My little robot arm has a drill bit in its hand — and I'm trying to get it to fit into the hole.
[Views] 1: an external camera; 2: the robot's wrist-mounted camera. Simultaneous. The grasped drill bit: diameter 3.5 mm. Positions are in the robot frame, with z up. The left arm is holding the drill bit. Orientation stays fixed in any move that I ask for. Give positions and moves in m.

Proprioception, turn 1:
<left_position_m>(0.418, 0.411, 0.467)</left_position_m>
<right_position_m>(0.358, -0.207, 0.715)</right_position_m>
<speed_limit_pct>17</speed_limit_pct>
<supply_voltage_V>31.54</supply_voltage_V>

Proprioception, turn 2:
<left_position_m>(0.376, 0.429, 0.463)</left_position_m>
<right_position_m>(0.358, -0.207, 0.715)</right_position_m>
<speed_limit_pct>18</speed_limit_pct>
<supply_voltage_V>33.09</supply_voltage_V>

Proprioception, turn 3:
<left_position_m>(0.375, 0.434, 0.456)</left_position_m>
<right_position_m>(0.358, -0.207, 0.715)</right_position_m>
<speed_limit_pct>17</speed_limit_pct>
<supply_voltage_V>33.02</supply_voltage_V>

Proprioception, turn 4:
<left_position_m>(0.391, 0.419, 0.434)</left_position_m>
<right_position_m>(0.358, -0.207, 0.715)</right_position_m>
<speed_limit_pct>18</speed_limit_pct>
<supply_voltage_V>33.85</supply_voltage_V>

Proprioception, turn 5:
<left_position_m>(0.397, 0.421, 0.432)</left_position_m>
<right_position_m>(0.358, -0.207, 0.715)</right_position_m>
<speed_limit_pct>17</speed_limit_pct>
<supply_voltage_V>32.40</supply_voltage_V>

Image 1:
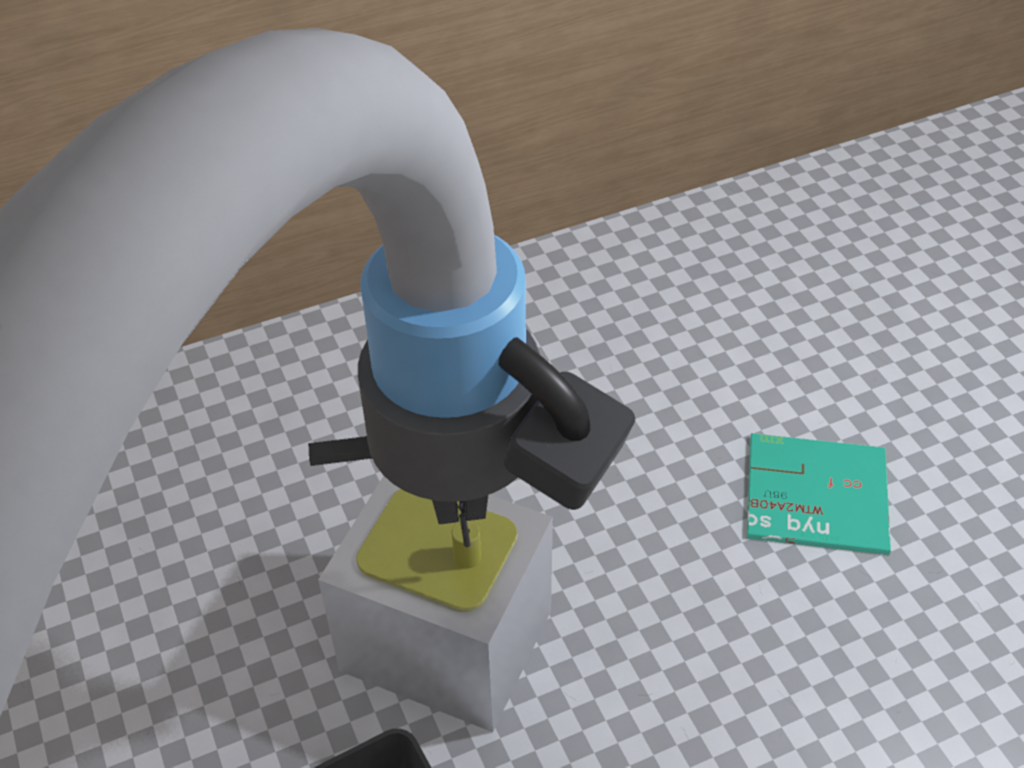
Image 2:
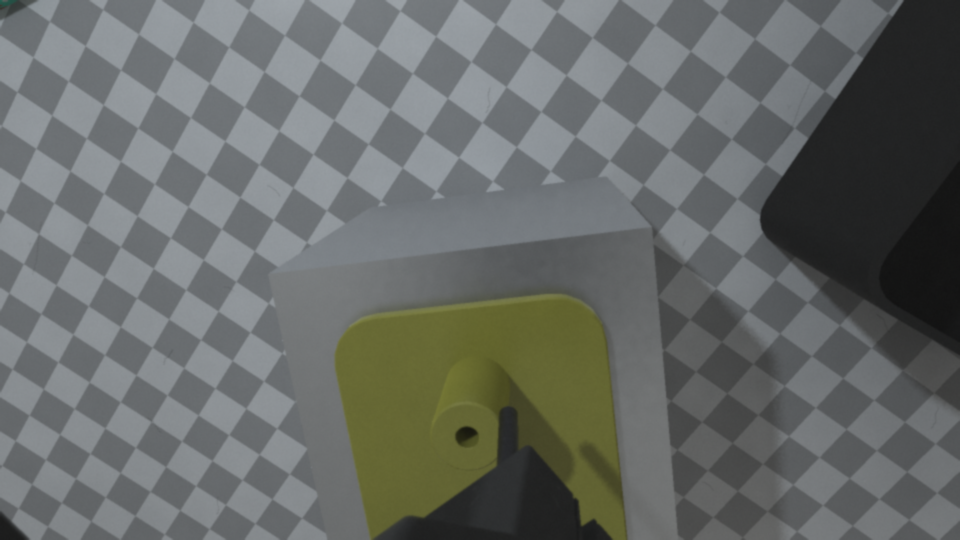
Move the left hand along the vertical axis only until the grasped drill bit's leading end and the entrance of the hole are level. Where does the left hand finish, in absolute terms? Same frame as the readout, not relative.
(0.397, 0.421, 0.430)
